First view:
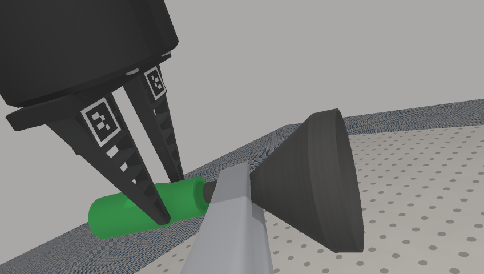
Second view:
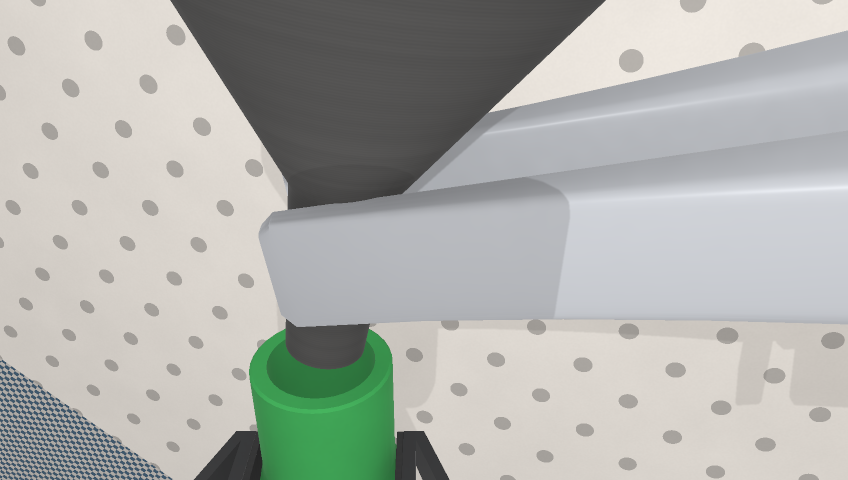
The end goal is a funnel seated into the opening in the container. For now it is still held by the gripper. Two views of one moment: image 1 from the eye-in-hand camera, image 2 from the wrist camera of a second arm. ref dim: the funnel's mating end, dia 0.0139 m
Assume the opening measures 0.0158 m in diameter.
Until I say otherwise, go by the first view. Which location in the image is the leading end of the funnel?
(208, 192)
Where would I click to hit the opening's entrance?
(202, 195)
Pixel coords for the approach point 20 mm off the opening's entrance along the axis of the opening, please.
(237, 187)
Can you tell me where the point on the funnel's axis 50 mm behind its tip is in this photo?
(302, 182)
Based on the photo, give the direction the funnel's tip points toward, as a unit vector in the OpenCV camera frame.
[-0.89, 0.17, 0.42]
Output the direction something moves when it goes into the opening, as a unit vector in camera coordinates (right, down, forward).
[-0.92, 0.26, 0.28]
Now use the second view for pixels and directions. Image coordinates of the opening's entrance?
(321, 360)
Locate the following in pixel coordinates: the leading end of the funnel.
(325, 343)
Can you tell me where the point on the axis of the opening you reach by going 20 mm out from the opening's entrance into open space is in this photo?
(310, 243)
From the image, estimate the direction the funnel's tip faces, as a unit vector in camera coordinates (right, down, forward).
[-0.16, 0.85, 0.50]
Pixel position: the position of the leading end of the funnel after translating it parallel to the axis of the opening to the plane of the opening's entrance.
(327, 367)
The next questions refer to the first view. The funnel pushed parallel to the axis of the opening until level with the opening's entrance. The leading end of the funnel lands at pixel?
(201, 194)
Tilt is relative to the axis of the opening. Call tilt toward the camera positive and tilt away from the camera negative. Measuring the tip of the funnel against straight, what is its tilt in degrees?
-7°
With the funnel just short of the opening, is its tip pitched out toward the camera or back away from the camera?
Back away from the camera
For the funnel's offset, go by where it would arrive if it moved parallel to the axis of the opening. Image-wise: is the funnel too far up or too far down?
Too far up
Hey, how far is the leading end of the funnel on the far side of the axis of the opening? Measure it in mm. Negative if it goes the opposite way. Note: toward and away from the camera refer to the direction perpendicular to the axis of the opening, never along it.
-2
